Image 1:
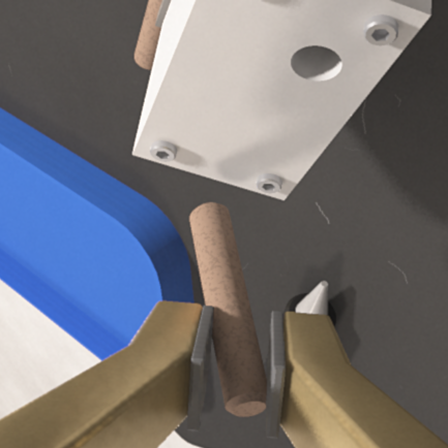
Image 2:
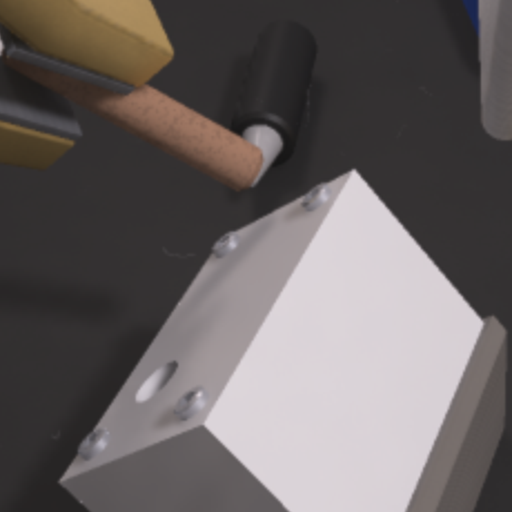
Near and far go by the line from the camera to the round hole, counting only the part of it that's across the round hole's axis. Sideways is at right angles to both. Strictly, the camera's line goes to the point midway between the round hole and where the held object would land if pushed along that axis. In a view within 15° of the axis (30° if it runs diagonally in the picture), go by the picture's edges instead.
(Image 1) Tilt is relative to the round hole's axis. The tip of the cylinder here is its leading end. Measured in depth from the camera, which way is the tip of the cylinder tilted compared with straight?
Away from the camera
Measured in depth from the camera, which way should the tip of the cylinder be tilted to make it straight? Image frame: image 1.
Toward the camera
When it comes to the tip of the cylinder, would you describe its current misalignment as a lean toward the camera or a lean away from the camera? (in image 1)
Away
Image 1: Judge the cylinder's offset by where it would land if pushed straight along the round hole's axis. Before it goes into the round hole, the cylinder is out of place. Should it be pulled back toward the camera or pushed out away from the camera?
Pulled back
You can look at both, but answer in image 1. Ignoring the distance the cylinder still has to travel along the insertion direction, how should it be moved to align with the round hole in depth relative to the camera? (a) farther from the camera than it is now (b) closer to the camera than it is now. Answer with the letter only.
b
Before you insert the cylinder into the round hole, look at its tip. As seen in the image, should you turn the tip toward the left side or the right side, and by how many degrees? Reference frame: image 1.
The right side, 17 degrees
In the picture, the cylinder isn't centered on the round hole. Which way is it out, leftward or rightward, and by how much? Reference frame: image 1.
Leftward, 15.7 mm
